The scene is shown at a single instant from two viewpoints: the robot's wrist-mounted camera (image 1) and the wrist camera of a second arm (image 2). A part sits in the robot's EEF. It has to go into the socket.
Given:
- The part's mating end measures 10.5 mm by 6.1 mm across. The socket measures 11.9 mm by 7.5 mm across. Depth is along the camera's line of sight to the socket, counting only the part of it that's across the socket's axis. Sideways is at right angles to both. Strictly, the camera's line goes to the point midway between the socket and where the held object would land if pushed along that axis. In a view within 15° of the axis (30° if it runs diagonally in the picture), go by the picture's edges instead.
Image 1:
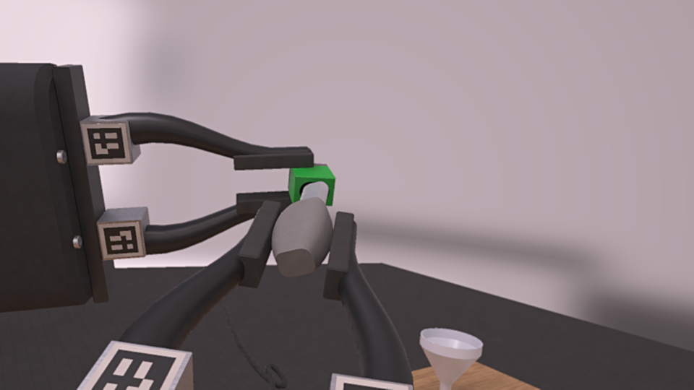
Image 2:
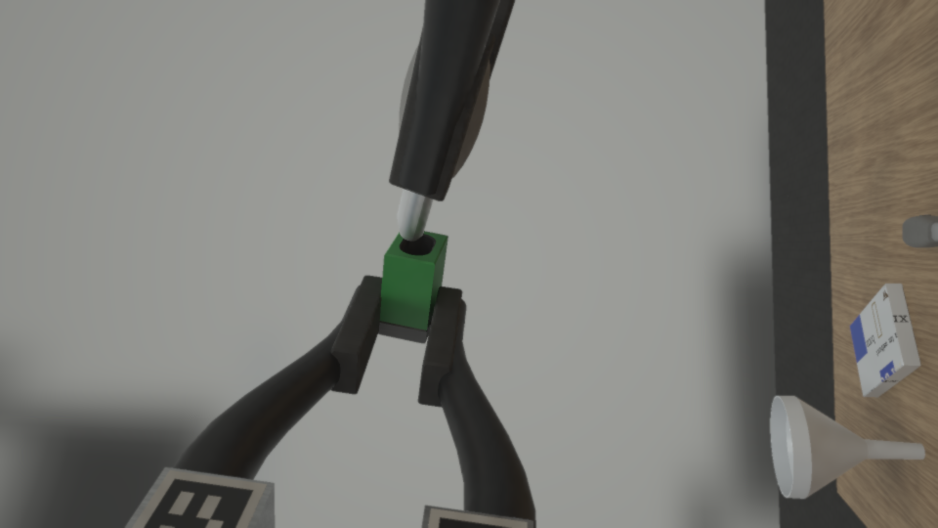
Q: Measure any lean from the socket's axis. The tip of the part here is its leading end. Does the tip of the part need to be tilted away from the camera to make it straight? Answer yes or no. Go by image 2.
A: no
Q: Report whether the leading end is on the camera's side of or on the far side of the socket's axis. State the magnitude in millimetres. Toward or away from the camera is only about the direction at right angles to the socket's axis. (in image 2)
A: Far side, 0.6 mm
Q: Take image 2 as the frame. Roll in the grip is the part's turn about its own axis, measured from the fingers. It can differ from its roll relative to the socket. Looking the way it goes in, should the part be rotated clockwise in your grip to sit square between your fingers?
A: Yes
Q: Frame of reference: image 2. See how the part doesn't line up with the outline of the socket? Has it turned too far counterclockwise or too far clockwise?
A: counterclockwise
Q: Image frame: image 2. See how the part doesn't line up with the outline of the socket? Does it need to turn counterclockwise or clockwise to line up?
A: clockwise
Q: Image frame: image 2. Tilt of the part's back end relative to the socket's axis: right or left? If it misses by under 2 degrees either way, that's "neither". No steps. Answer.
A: Right
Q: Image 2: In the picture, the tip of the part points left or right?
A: left
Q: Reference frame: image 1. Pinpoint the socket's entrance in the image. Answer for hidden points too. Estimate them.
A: [314, 191]
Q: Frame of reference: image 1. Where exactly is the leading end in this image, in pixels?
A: [316, 188]
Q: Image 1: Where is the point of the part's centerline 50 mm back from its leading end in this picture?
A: [296, 259]
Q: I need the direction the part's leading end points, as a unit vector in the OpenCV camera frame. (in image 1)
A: [0.06, -0.46, 0.89]
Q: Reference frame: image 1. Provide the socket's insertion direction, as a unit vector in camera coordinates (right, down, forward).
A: [-0.21, -0.32, 0.93]
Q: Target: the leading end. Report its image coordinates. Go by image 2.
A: [408, 228]
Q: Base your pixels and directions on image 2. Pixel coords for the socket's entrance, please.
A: [417, 243]
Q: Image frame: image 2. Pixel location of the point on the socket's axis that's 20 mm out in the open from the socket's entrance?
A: [425, 168]
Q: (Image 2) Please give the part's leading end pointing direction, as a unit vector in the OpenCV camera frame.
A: [-0.26, 0.68, 0.68]
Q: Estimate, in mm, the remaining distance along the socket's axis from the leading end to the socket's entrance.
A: 3.7 mm
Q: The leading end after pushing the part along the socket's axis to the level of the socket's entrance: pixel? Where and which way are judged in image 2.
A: [407, 241]
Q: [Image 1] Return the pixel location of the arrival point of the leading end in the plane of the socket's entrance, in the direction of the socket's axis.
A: [315, 185]
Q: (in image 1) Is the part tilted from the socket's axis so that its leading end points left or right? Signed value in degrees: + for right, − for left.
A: 18
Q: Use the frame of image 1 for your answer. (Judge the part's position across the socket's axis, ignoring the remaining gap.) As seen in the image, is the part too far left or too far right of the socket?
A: Too far right
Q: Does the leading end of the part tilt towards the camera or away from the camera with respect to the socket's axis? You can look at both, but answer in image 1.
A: Towards
